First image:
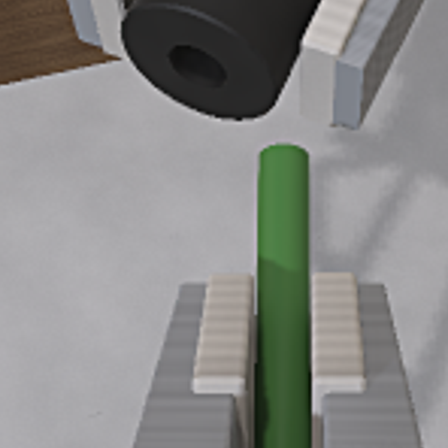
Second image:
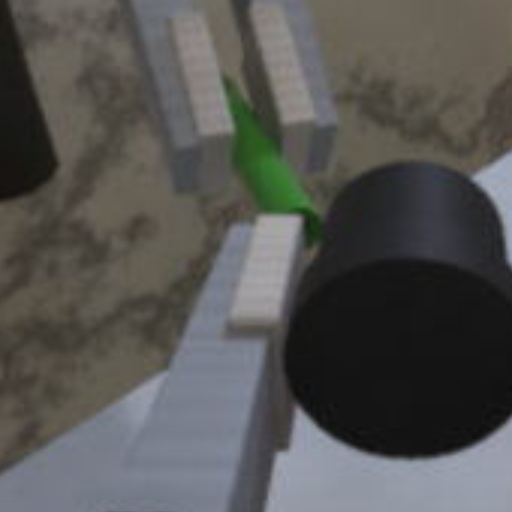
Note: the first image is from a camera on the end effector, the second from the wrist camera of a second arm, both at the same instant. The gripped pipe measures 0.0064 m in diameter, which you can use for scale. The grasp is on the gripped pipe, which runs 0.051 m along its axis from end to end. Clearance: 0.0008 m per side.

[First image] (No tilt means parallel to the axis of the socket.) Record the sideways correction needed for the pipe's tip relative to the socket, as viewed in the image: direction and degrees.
Right, 21°
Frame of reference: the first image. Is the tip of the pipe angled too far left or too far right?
Too far left
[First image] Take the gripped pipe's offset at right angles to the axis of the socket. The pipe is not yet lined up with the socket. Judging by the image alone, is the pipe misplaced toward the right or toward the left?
Toward the right
